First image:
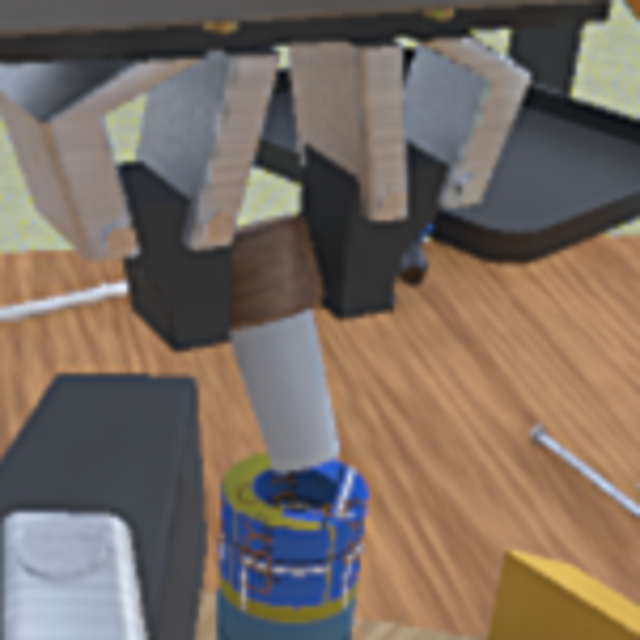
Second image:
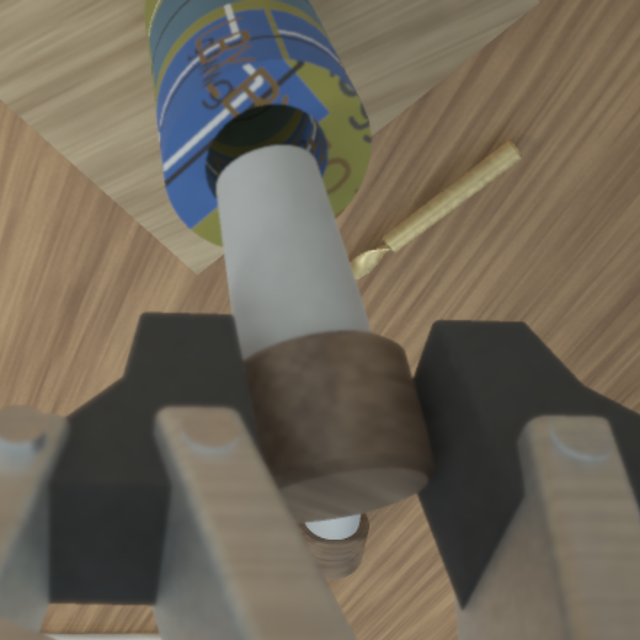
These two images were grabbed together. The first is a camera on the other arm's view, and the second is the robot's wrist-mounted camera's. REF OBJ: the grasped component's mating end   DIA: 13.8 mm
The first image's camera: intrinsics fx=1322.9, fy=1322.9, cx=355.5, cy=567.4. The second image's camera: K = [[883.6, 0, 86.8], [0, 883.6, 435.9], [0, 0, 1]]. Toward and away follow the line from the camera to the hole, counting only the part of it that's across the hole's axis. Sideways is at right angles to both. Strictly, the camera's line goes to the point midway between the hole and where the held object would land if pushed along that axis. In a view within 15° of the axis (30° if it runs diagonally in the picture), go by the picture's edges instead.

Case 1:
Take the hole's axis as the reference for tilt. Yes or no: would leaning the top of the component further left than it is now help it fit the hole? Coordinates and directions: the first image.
no
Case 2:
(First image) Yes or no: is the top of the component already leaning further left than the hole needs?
yes
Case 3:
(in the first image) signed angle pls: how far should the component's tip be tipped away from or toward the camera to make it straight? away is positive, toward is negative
+17°
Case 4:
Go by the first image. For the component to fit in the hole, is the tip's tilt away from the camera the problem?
No
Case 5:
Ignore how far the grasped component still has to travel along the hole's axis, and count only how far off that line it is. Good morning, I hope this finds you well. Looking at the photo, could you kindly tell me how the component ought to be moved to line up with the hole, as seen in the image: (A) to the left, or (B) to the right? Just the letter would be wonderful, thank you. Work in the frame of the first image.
A
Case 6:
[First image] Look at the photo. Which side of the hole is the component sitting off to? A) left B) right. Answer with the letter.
B
